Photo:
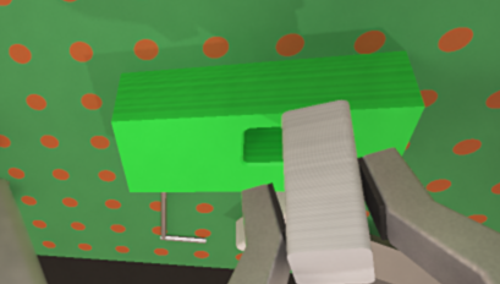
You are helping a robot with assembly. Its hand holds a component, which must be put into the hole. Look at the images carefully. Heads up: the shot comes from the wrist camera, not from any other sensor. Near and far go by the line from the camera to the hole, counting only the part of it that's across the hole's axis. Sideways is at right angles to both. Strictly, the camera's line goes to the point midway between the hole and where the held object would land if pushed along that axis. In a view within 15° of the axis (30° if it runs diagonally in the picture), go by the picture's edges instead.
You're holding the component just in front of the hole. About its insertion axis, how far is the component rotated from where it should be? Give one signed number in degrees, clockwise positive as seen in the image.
-15°
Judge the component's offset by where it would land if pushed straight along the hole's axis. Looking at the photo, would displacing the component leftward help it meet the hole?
Yes
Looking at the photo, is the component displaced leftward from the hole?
No
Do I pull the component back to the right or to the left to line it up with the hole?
left
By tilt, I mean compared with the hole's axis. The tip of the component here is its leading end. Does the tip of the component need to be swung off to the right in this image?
No.
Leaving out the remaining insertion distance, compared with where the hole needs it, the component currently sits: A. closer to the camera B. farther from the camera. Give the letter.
A
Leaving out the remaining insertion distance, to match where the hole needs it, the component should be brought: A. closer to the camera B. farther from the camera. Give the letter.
B
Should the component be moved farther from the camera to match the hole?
Yes
